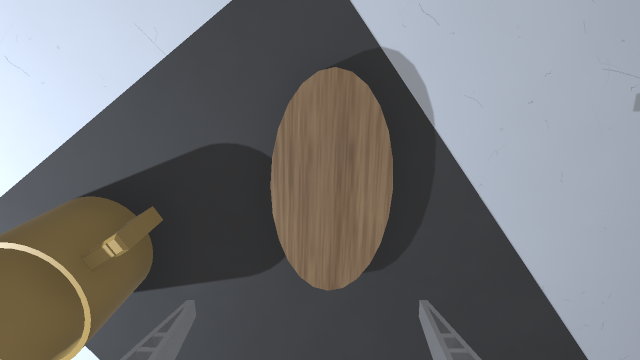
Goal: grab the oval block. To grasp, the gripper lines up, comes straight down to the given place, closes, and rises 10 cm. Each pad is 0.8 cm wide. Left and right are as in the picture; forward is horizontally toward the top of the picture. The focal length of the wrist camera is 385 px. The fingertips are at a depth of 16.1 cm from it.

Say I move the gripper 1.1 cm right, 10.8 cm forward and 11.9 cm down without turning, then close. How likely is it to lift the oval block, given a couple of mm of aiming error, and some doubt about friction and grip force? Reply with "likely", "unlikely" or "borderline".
unlikely

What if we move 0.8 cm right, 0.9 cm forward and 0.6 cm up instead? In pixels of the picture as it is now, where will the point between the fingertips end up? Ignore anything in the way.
(325, 296)
